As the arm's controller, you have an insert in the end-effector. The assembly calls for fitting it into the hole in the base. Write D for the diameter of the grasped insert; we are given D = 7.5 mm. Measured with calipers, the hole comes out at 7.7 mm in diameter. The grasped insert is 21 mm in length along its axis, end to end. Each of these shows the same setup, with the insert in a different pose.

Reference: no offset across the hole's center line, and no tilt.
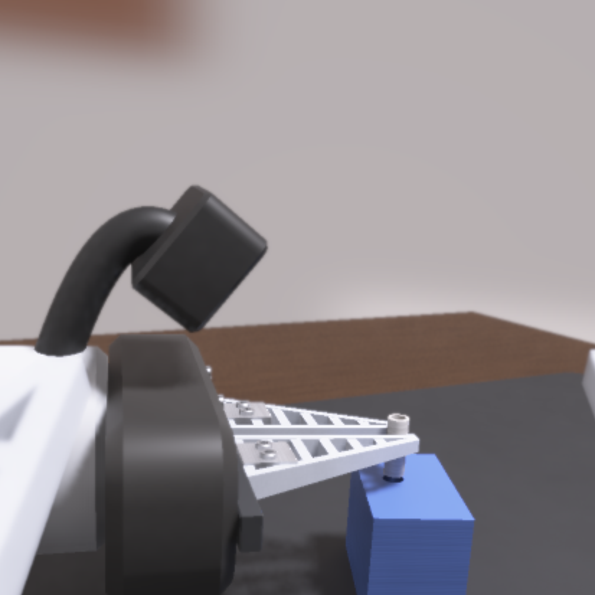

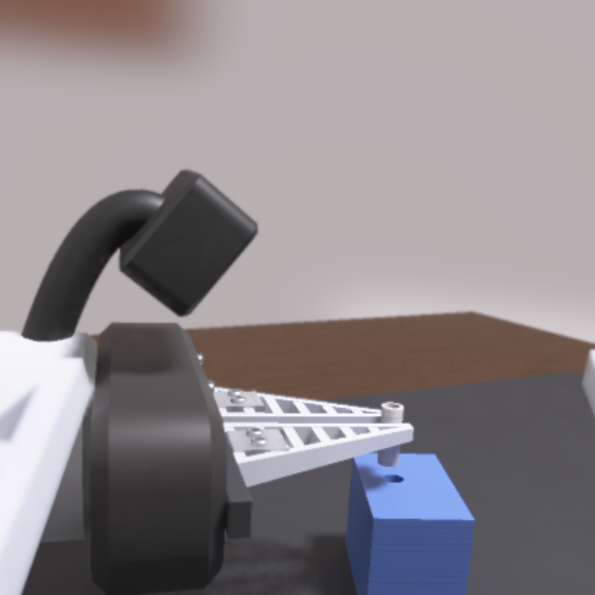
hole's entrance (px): (393, 478)
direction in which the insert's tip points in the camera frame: [-0.07, 0.97, 0.23]

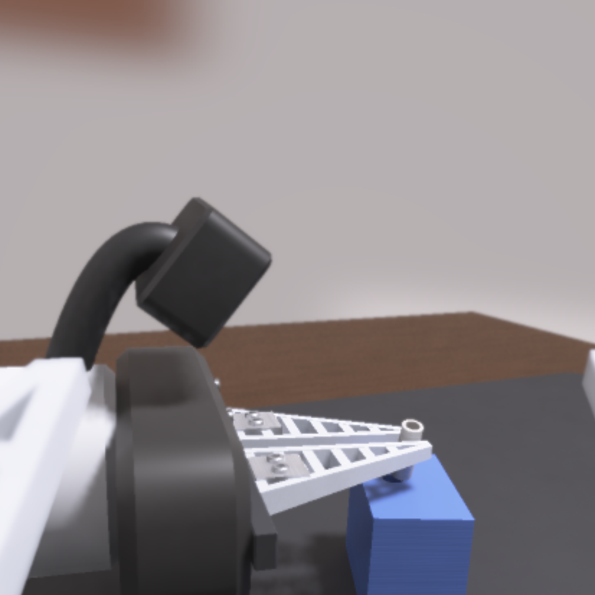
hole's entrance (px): (393, 478)
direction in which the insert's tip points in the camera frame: [-0.15, 0.87, 0.48]

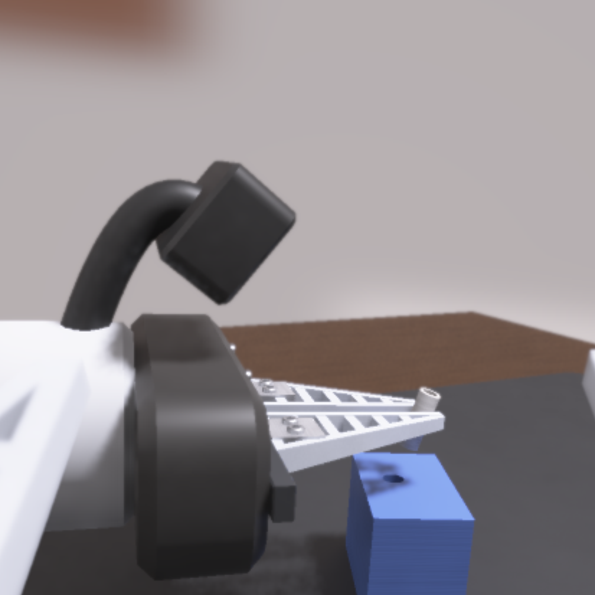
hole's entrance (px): (393, 478)
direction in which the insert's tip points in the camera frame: [-0.36, 0.90, 0.24]

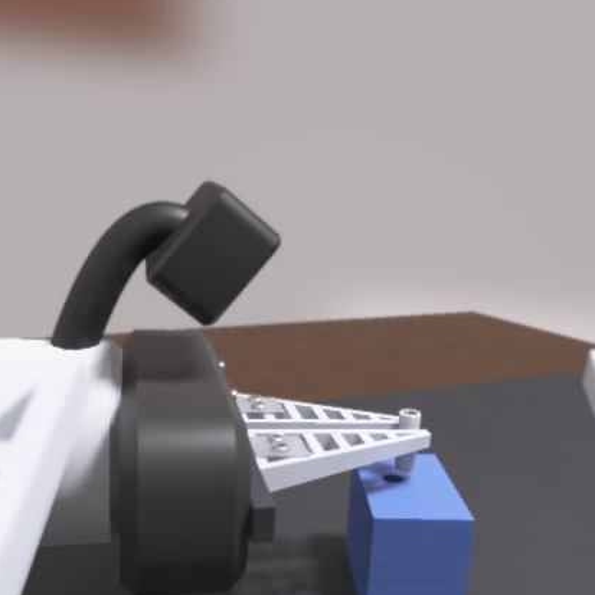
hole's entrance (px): (393, 478)
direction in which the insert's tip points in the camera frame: [-0.07, 0.97, 0.25]

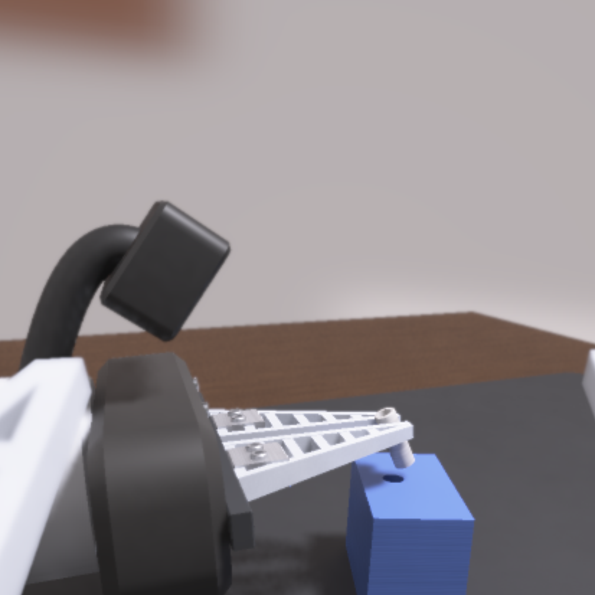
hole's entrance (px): (393, 478)
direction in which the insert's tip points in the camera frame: [0.36, 0.88, 0.31]

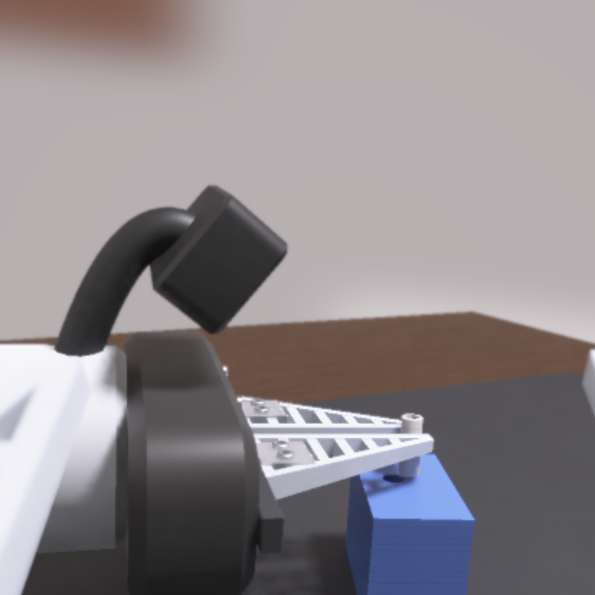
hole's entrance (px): (393, 478)
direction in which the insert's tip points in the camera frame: [-0.05, 0.98, 0.19]

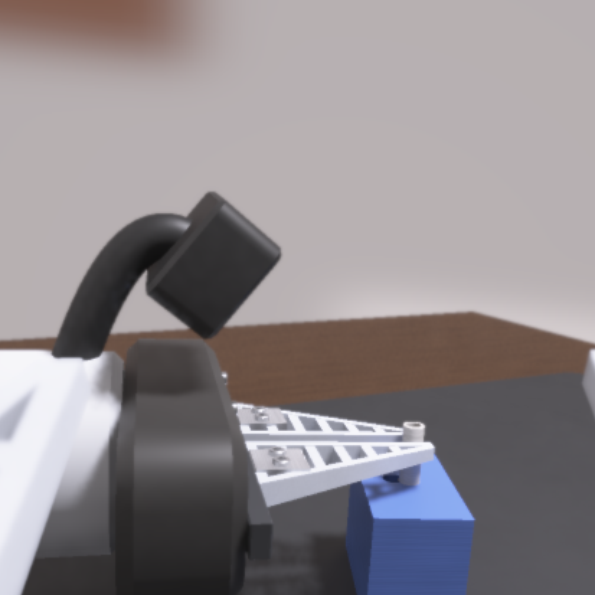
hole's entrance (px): (393, 478)
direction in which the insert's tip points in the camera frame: [-0.06, 0.97, 0.21]
